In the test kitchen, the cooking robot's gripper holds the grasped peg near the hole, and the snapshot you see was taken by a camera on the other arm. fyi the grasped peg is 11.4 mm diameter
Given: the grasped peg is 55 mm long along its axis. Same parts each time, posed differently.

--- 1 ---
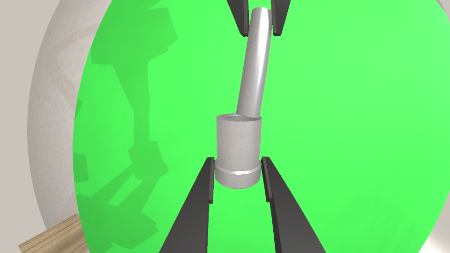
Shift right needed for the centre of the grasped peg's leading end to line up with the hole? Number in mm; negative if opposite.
-4.1
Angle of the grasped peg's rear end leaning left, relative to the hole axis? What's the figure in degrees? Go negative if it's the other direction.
-8.4
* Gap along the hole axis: 1.2 mm

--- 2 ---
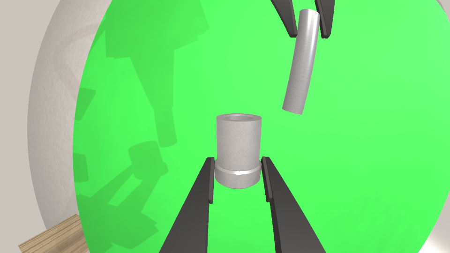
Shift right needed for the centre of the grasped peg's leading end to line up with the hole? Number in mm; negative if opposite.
-27.2
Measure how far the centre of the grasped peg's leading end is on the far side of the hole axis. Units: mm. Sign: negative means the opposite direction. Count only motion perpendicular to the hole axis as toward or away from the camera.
7.6
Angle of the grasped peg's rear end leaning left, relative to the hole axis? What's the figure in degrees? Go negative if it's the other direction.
-10.9
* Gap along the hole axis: 3.2 mm

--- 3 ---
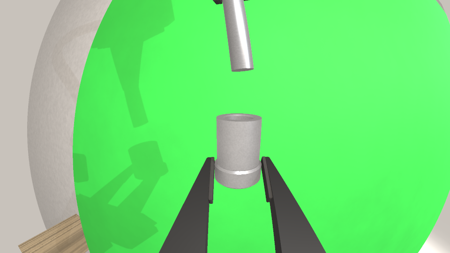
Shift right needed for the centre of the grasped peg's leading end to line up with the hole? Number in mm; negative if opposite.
-1.5
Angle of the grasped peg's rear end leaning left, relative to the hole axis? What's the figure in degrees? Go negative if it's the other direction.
6.6
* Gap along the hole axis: 23.6 mm

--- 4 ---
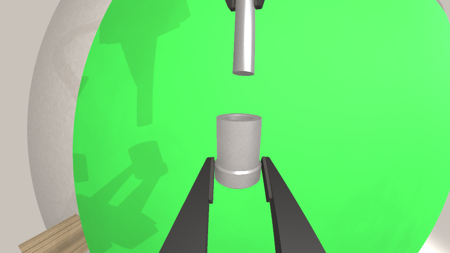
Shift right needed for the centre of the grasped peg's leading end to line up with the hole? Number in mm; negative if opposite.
-1.9
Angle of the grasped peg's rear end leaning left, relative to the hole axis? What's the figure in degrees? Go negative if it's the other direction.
-2.2
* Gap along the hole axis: 22.0 mm

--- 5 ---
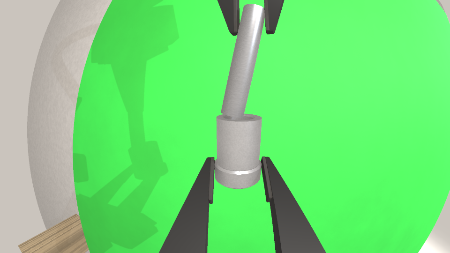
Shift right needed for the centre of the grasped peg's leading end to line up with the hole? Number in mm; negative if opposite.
3.5
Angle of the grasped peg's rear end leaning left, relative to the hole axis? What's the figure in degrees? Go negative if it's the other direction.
-11.8
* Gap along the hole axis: 1.3 mm

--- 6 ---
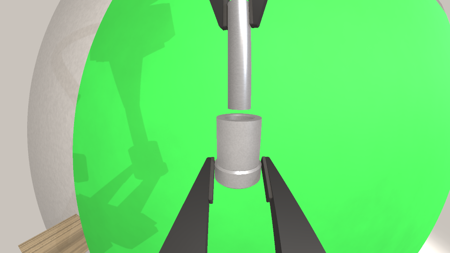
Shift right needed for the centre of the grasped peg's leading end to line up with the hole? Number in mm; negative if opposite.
0.0
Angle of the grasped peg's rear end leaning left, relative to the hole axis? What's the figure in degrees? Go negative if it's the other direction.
0.0
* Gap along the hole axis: 4.3 mm

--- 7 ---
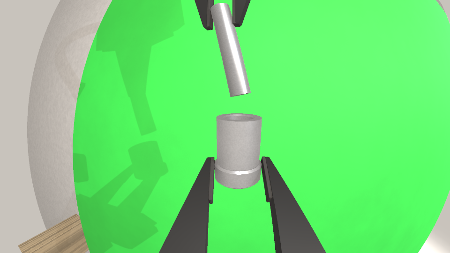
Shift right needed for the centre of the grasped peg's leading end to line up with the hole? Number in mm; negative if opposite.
-0.6
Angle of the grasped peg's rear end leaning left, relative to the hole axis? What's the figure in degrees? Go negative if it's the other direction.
12.5
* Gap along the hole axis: 10.7 mm

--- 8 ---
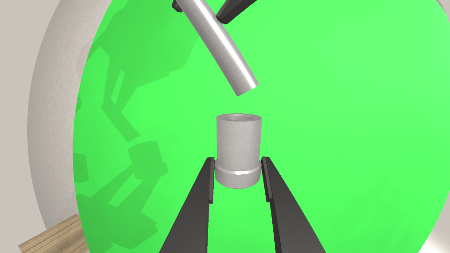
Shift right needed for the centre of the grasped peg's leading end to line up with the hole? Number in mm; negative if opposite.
-3.9
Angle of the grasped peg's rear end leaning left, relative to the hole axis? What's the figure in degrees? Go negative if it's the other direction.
30.5
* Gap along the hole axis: 13.6 mm
